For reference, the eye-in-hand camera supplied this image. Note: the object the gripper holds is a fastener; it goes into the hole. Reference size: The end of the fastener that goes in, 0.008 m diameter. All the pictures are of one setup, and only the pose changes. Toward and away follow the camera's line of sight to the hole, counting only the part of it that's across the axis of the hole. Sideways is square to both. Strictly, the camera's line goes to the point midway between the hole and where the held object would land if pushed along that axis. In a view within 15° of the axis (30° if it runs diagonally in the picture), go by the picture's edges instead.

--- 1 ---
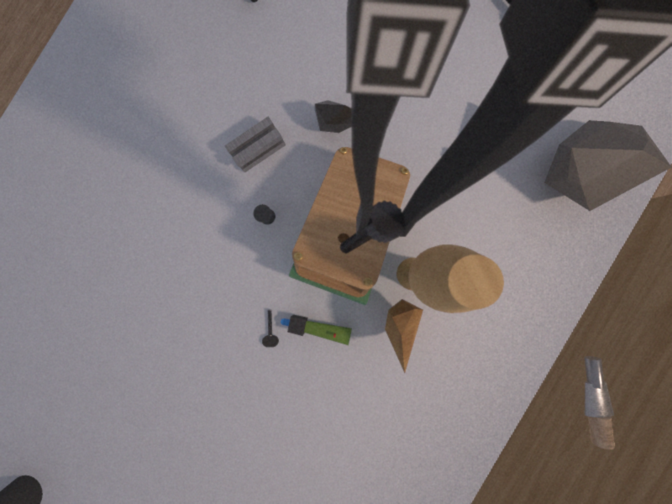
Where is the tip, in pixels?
(345,247)
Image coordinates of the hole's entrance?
(343,238)
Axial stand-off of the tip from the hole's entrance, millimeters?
12.7 mm

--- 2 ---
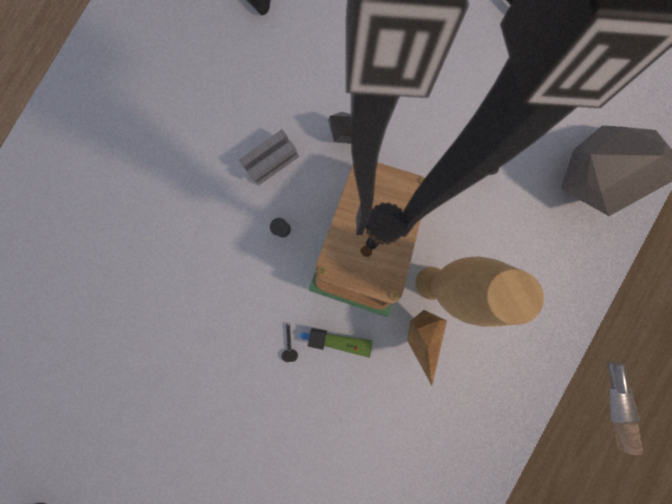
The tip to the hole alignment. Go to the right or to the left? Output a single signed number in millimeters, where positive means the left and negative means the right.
0.8
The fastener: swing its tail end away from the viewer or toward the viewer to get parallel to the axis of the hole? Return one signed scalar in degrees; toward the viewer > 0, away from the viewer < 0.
-10
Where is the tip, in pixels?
(371,243)
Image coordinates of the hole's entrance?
(366,251)
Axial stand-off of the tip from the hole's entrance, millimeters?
11.5 mm

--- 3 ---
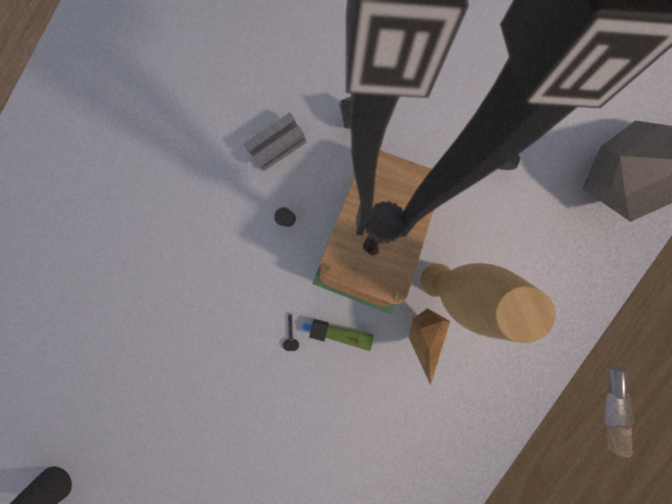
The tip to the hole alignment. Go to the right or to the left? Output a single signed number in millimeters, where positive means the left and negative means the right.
-3.9
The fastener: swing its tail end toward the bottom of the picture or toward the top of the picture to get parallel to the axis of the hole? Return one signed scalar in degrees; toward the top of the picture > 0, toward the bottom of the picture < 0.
1
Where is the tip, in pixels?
(368,247)
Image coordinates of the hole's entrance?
(373,249)
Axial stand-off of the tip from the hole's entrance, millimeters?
5.3 mm

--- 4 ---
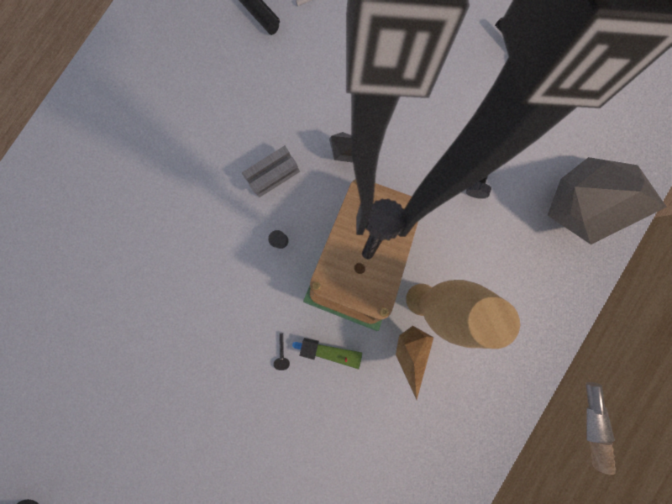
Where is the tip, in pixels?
(367,253)
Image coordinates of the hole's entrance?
(359,268)
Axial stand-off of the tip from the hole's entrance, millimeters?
24.1 mm

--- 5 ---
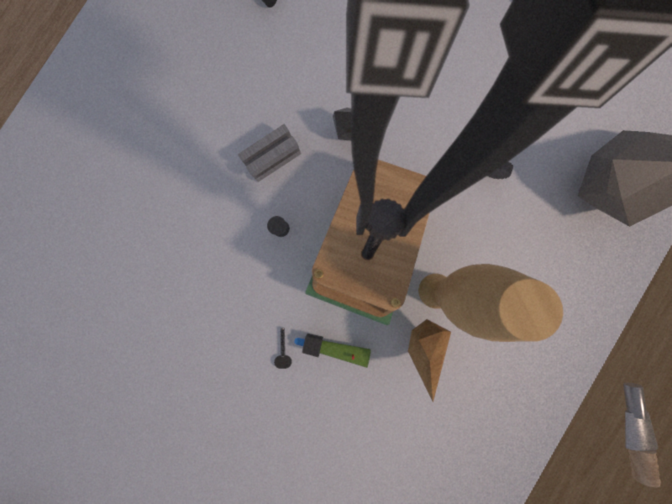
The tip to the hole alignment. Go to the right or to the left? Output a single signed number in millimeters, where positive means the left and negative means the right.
0.0
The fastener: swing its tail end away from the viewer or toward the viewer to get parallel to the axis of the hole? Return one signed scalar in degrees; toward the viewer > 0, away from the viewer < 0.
0
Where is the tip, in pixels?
(367,253)
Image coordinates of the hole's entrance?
(367,254)
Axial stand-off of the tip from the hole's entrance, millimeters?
0.2 mm

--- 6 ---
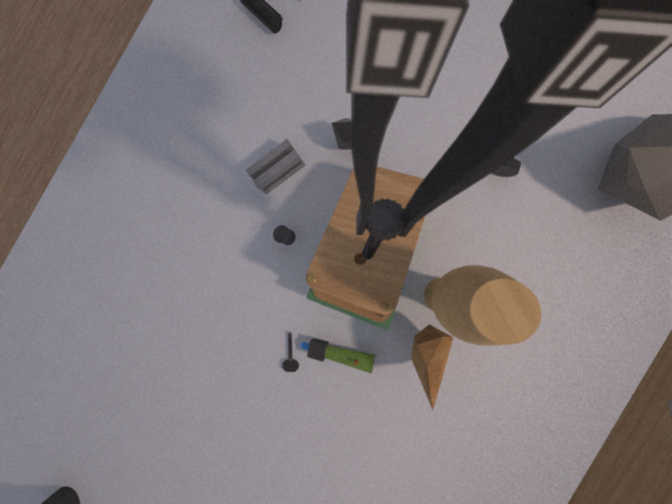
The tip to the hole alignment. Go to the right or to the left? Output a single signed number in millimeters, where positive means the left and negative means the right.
4.4
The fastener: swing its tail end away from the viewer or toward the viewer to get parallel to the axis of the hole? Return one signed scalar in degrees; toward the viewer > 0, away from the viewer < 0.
-1
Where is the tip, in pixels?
(367,253)
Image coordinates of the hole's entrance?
(360,258)
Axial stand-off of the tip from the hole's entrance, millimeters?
3.4 mm

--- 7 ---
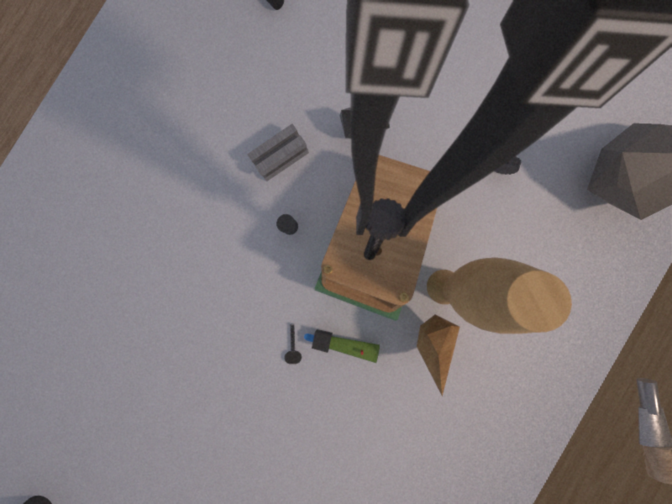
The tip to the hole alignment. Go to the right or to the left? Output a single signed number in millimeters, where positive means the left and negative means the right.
-2.3
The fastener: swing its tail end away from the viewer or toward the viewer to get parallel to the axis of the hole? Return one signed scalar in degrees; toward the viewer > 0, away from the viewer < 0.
1
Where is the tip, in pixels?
(369,254)
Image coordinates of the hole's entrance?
(375,249)
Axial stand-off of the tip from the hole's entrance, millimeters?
1.5 mm

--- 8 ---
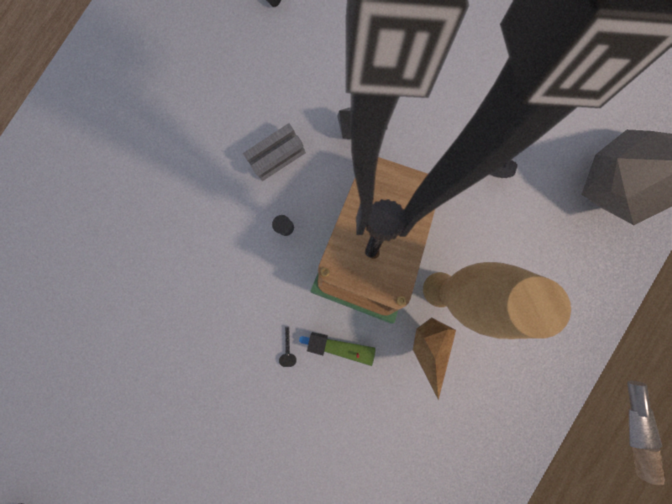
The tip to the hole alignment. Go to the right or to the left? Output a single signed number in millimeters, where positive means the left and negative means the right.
-1.5
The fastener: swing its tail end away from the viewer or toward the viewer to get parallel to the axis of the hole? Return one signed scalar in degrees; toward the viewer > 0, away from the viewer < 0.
-3
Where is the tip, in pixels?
(370,252)
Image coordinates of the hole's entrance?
(373,252)
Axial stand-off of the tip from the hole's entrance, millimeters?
0.3 mm
